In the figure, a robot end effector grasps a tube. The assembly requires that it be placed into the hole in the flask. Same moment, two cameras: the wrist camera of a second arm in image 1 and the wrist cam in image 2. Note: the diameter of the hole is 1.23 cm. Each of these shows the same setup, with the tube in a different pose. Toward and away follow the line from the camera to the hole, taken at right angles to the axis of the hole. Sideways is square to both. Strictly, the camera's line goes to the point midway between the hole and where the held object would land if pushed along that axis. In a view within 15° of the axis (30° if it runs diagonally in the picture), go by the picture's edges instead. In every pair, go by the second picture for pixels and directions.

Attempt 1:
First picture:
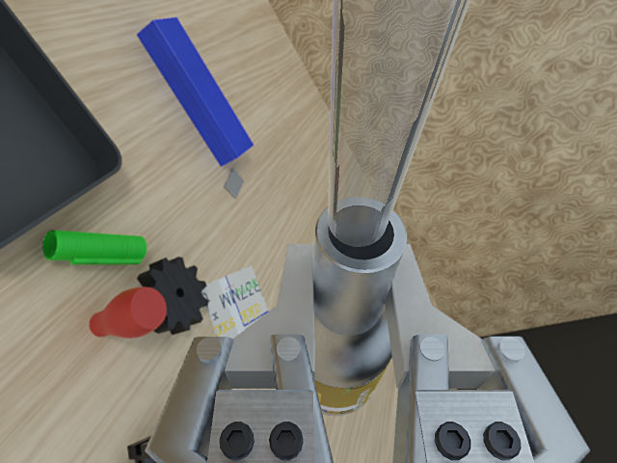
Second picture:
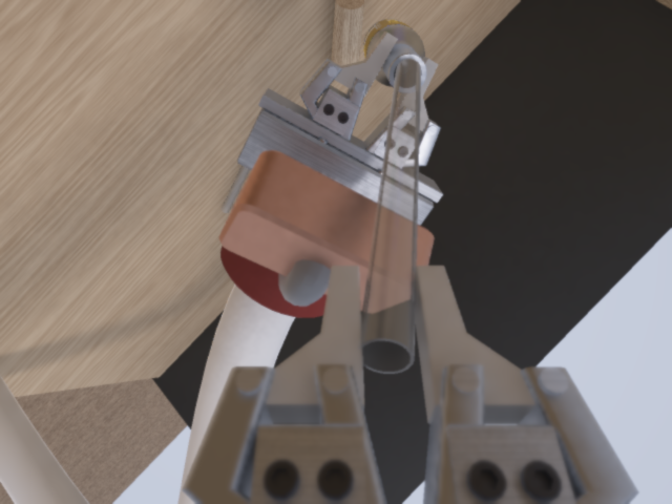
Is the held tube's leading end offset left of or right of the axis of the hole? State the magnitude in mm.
0.0 mm
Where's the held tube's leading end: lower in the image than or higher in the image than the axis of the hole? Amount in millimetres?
1.6 mm higher
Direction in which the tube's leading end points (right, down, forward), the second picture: [0.16, -0.64, 0.75]

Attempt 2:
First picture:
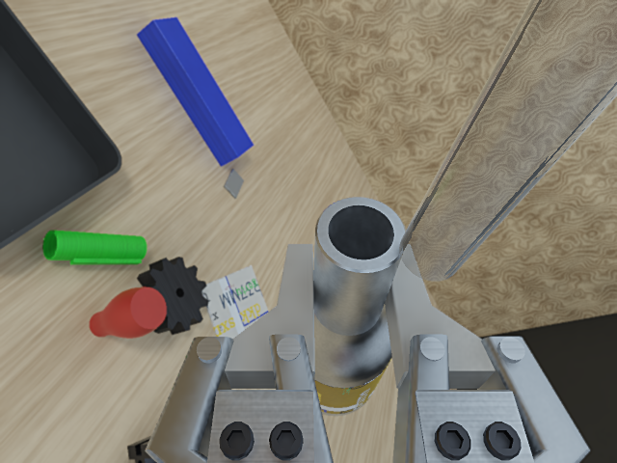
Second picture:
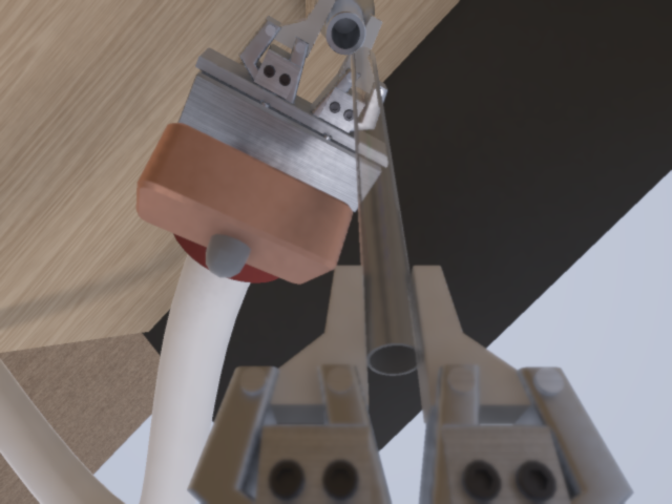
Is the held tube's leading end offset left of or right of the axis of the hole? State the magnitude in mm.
7.7 mm right
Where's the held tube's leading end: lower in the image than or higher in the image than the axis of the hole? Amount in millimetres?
10.2 mm lower
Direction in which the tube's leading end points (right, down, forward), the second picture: [0.01, -0.67, 0.74]

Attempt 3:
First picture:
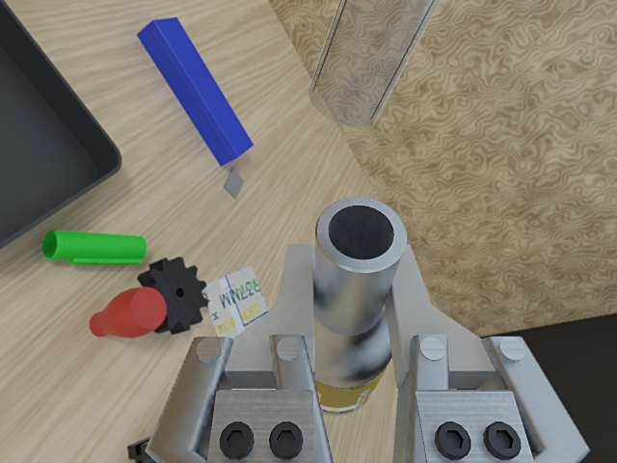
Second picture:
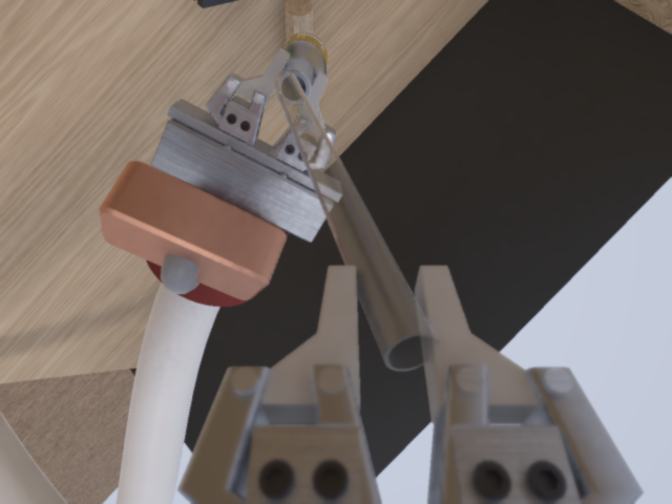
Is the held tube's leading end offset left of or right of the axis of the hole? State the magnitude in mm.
1.2 mm left
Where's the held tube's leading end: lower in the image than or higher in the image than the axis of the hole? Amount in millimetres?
7.5 mm higher
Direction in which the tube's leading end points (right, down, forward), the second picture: [-0.23, -0.60, 0.76]

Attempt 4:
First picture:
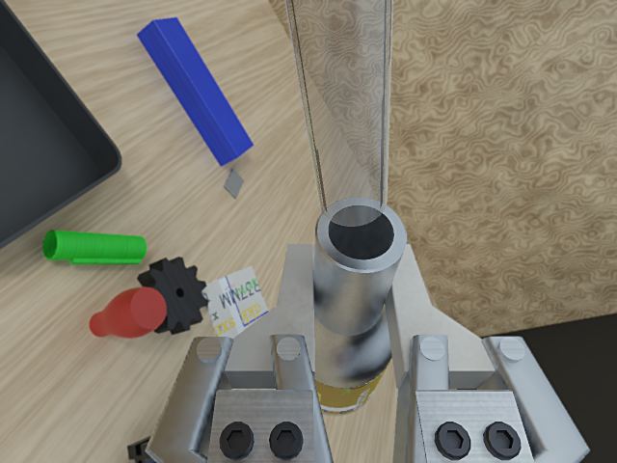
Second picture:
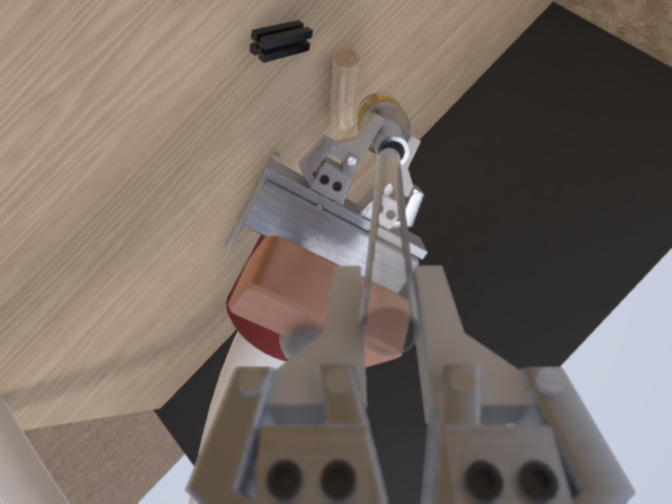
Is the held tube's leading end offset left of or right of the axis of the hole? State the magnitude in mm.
2.9 mm left
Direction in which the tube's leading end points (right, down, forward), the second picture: [0.12, -0.37, 0.92]

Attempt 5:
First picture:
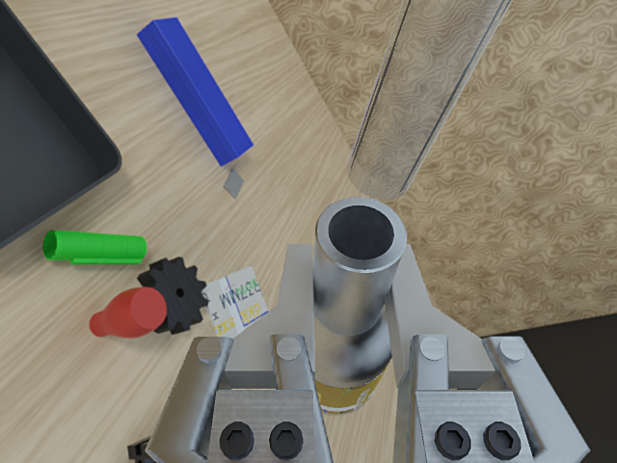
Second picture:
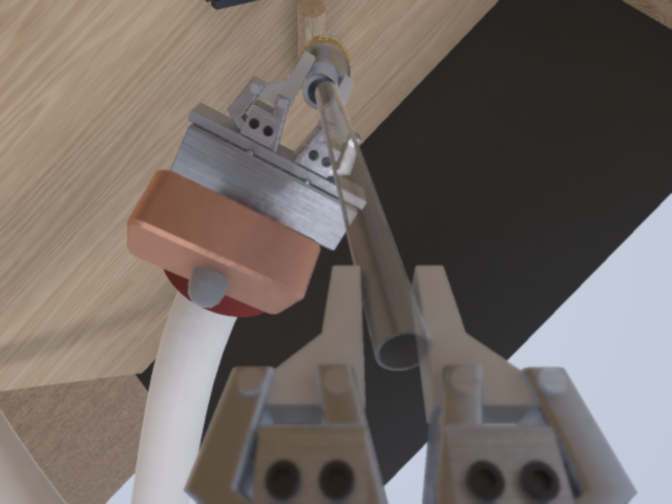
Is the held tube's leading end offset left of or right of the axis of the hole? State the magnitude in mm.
3.4 mm right
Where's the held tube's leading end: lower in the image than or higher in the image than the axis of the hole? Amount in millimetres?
2.1 mm higher
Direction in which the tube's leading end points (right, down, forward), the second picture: [-0.10, -0.58, 0.81]
